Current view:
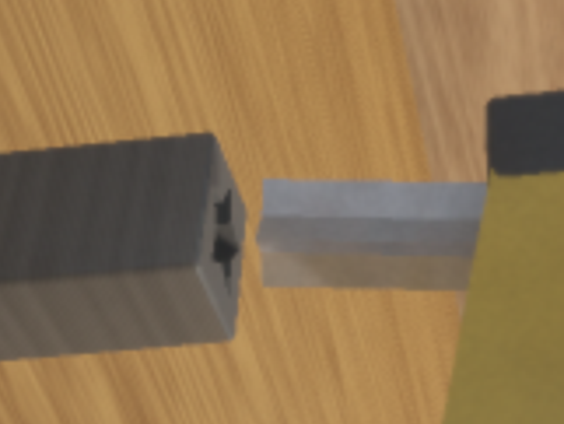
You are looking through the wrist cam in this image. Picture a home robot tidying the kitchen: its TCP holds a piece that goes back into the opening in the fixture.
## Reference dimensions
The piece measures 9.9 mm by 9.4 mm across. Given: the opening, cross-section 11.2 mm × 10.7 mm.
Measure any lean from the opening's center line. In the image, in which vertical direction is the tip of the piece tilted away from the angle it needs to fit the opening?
Up

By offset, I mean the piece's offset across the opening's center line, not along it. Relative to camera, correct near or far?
Far

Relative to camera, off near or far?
Near
